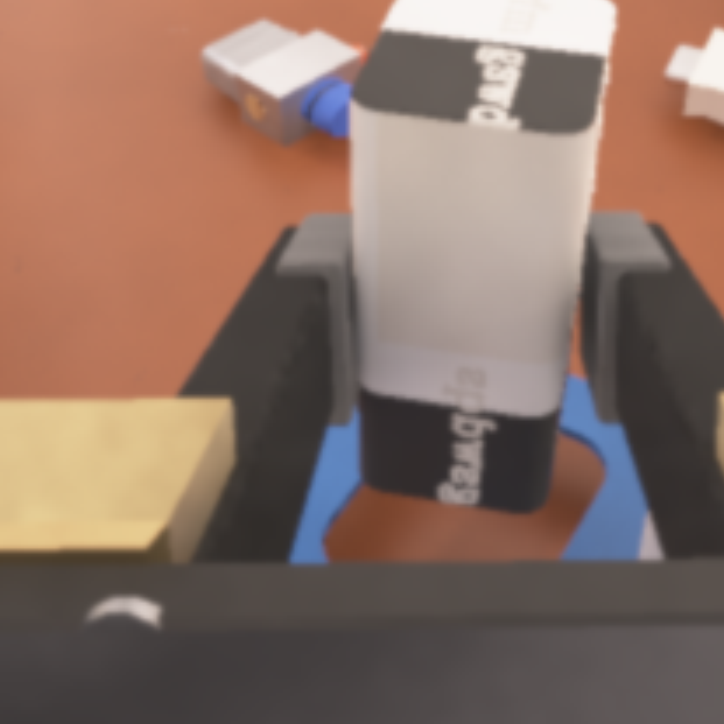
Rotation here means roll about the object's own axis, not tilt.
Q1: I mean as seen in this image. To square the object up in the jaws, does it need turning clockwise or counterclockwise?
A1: Counterclockwise
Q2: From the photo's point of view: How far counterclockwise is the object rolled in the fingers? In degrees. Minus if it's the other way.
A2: -10
